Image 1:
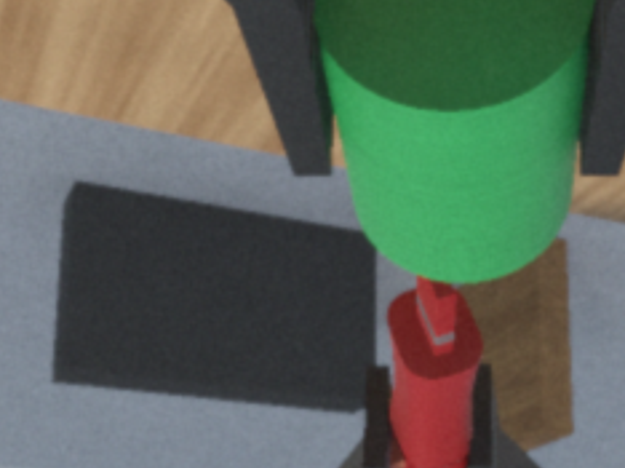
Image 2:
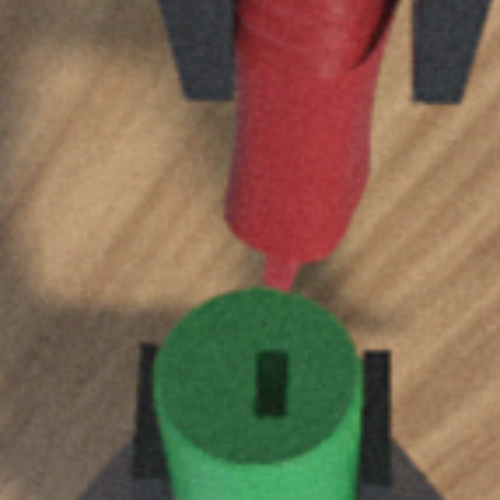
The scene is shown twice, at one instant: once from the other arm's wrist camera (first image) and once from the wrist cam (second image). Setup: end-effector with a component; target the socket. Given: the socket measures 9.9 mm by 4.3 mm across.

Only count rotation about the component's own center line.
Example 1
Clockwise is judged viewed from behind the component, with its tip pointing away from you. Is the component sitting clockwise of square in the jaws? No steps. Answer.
yes
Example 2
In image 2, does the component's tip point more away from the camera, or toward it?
away
